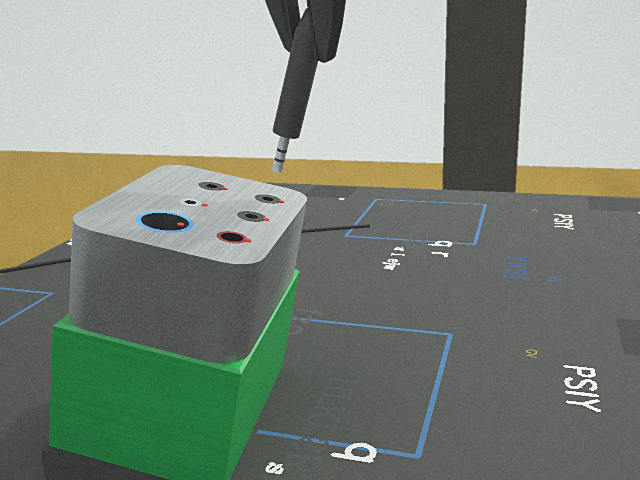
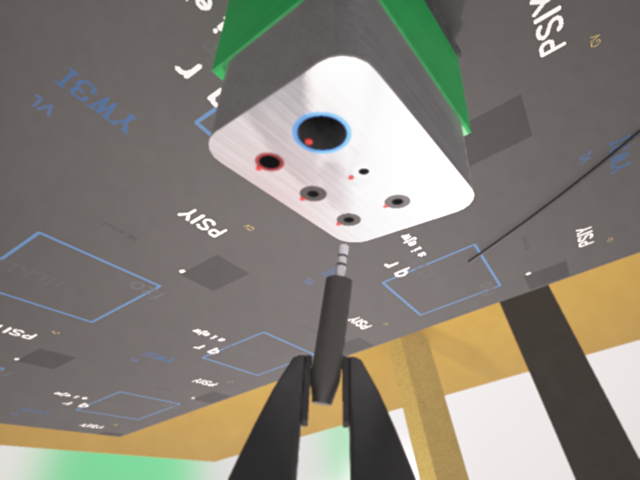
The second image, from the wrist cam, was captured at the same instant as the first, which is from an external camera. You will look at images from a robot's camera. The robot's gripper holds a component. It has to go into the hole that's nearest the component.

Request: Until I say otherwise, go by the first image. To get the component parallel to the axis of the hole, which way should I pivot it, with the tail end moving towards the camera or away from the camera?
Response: Away
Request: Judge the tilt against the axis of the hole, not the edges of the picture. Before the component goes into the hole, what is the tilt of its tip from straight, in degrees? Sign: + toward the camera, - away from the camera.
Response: -5°
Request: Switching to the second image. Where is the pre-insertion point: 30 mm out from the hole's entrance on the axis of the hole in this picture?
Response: (348, 295)
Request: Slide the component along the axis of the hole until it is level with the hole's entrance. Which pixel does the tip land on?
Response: (344, 220)
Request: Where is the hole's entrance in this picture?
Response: (348, 219)
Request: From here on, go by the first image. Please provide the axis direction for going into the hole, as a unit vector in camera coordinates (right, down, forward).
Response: [-0.17, 0.92, 0.36]
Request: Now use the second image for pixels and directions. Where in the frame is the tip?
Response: (344, 245)
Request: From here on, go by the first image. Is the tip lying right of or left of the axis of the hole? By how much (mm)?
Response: 2 mm right
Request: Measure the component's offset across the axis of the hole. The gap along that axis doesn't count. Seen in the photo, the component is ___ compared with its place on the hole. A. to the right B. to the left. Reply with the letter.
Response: A
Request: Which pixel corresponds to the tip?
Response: (276, 171)
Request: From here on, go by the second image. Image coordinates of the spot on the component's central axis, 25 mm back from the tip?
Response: (334, 310)
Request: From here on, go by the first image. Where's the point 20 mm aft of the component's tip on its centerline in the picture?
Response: (289, 116)
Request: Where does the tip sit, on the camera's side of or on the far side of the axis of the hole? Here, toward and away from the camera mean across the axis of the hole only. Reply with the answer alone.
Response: Camera's side
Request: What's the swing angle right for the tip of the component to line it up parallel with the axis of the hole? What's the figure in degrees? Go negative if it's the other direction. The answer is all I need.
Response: +4
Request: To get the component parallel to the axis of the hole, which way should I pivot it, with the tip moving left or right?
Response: Right
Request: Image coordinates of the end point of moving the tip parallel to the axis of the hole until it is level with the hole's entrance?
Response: (272, 200)
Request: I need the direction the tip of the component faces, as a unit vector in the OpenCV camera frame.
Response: [-0.25, 0.87, 0.42]
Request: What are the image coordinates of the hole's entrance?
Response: (268, 199)
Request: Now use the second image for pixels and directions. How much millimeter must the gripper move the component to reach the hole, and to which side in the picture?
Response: 2 mm to the right
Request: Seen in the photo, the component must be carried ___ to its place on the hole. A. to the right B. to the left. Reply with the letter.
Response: A
